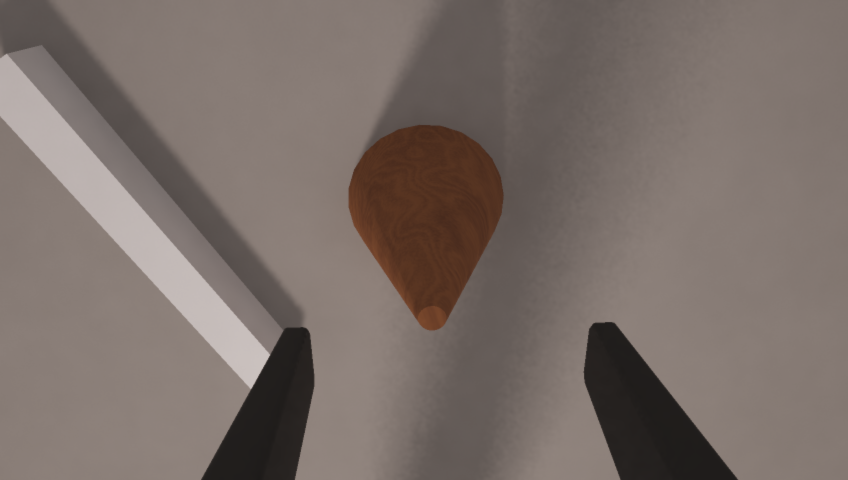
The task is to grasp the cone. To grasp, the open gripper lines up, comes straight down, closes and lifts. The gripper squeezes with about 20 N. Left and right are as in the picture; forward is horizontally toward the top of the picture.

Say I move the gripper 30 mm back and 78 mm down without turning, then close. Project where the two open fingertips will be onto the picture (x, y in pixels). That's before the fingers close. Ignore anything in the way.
(354, 290) and (517, 288)

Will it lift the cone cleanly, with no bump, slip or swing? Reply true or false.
true

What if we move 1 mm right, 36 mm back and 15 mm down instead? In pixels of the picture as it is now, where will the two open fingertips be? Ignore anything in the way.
(337, 439) and (559, 434)

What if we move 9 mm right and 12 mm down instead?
(359, 322) and (610, 318)
